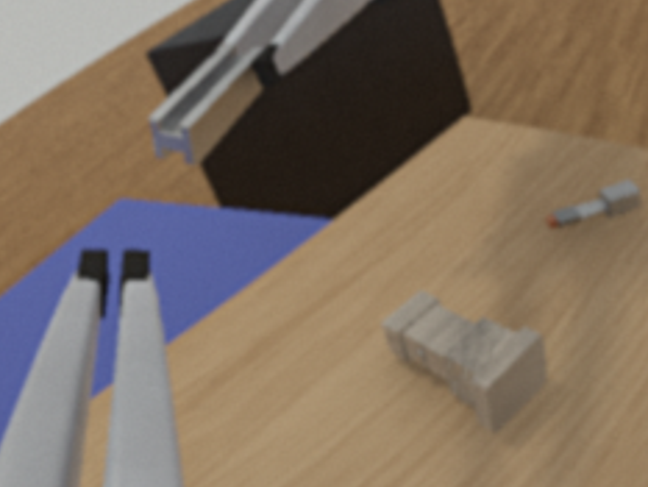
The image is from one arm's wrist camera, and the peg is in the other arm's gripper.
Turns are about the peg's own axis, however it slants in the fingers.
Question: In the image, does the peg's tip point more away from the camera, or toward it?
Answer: Toward

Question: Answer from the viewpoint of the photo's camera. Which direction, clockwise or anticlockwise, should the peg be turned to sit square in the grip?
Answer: Anticlockwise
